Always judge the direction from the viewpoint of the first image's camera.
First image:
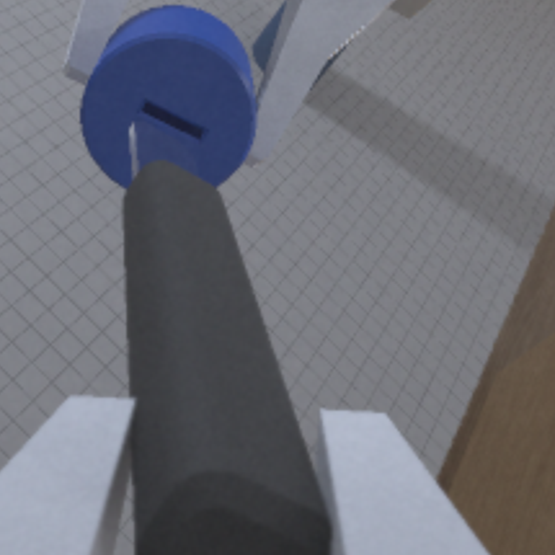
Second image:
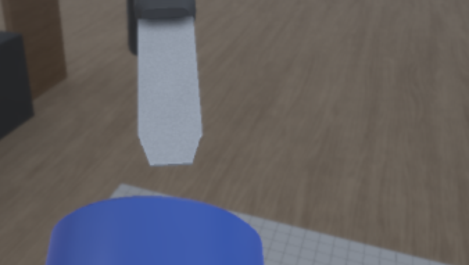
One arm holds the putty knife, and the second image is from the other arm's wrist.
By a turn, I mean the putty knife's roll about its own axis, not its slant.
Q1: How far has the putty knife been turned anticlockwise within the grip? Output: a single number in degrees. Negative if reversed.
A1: -29

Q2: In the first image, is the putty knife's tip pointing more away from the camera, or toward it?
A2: away

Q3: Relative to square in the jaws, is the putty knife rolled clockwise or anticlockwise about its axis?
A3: clockwise

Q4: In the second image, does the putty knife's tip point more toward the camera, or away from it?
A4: toward
